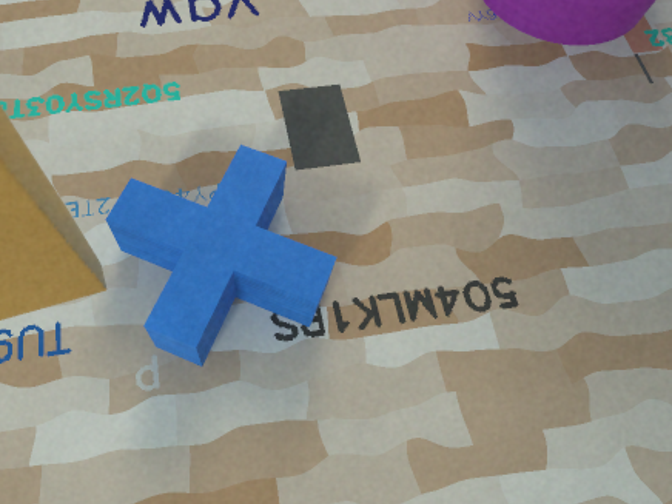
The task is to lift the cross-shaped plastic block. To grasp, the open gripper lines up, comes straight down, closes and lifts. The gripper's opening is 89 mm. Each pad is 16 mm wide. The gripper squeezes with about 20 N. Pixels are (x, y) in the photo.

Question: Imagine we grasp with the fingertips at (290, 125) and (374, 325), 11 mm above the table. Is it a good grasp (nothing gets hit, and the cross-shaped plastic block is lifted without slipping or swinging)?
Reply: No
